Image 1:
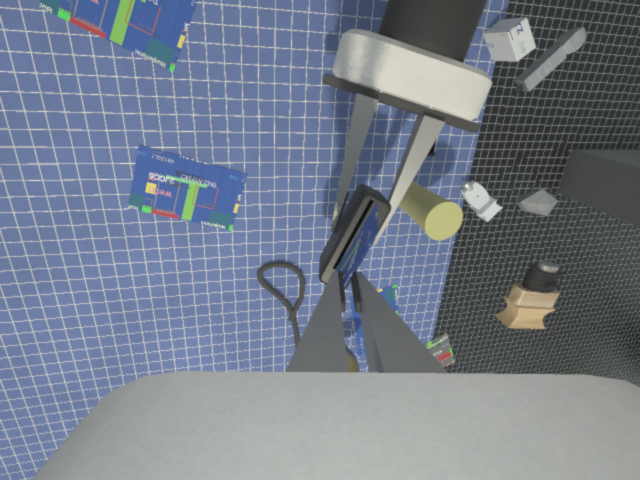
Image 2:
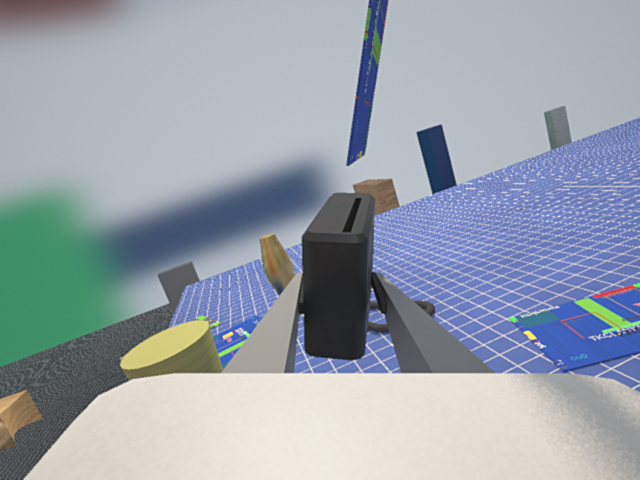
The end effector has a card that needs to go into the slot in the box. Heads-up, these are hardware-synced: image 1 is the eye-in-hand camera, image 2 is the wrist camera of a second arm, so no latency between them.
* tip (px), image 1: (355, 239)
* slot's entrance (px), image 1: (352, 235)
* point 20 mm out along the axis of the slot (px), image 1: (354, 243)
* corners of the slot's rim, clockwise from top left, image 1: (370, 198), (374, 200), (335, 270), (332, 268)
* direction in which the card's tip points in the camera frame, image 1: [0.14, -0.24, 0.96]
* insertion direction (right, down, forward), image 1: [0.02, -0.27, 0.96]
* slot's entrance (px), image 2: (353, 212)
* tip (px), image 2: (357, 159)
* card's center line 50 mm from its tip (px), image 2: (379, 10)
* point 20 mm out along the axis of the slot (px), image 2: (354, 161)
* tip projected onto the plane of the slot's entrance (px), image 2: (356, 214)
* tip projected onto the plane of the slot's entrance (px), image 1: (353, 230)

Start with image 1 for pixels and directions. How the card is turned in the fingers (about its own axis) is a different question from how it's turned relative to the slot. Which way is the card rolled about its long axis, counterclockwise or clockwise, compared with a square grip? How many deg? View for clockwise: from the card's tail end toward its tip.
clockwise, 29°

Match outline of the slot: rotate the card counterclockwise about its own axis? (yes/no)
yes

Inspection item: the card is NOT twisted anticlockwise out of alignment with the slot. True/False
True

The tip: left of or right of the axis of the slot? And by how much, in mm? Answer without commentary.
0 mm

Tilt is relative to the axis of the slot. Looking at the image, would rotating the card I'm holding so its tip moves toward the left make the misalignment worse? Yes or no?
No

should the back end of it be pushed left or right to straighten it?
right

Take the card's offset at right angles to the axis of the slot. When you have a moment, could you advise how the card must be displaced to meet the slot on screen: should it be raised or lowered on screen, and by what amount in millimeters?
Lowered, 3 mm

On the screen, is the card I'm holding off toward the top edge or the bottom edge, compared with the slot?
top

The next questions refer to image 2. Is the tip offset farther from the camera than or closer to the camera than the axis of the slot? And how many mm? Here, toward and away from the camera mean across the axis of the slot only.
closer, 3 mm

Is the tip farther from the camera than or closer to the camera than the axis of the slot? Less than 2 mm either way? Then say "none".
closer

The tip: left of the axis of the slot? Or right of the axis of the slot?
right

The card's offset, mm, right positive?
1 mm
